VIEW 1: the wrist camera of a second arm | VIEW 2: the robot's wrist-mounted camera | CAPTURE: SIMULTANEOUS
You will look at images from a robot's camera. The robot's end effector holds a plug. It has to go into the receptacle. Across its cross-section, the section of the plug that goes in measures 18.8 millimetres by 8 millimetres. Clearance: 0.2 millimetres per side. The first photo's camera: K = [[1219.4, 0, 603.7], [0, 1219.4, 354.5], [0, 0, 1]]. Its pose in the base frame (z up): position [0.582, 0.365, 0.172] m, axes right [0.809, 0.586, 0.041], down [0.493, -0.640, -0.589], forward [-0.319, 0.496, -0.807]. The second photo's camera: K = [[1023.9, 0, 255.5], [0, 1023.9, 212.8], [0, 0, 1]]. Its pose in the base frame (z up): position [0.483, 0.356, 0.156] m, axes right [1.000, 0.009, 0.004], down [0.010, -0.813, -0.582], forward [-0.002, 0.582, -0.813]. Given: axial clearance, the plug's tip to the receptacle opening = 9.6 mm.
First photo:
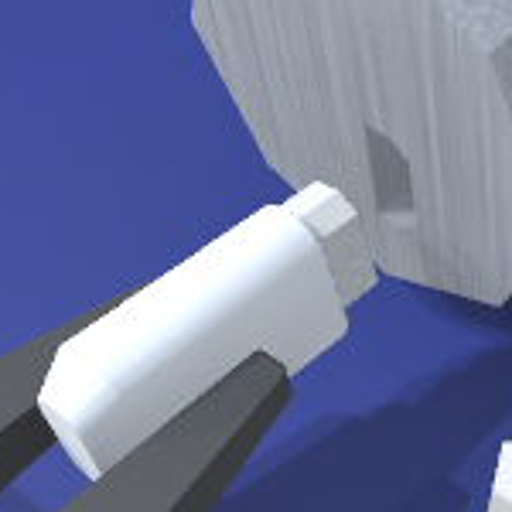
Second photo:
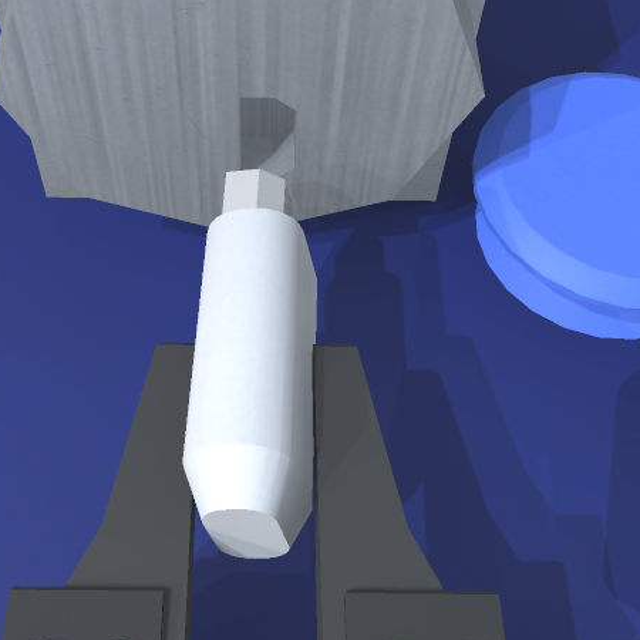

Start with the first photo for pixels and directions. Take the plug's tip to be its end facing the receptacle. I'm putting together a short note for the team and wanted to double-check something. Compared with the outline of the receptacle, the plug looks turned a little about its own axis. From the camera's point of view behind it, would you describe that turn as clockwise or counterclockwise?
Counterclockwise
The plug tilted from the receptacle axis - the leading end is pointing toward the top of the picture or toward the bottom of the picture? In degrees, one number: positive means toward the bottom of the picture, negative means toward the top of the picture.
+3.9
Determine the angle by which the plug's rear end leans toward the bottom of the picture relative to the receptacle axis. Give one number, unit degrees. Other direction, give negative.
-3.9
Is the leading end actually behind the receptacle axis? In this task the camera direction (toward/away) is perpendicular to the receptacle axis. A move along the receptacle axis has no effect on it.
yes
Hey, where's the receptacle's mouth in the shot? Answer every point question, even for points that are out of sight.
(391, 182)
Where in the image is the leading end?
(351, 238)
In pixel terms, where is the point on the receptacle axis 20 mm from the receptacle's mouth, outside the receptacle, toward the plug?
(298, 262)
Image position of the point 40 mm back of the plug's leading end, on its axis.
(132, 399)
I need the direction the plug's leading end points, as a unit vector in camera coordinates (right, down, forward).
[0.62, -0.59, 0.52]
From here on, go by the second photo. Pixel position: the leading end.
(267, 209)
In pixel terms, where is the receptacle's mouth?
(267, 140)
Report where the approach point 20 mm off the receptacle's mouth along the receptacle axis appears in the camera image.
(267, 251)
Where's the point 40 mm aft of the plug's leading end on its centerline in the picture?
(251, 460)
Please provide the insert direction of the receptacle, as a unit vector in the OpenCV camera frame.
[0.01, -0.81, 0.58]
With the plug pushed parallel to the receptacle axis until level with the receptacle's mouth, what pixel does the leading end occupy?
(267, 158)
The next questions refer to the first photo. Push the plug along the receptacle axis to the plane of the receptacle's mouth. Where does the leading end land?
(394, 201)
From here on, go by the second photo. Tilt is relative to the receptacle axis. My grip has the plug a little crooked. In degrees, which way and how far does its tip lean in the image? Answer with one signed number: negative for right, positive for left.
-2.7°
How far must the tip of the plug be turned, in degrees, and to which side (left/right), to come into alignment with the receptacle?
2.7 degrees, left
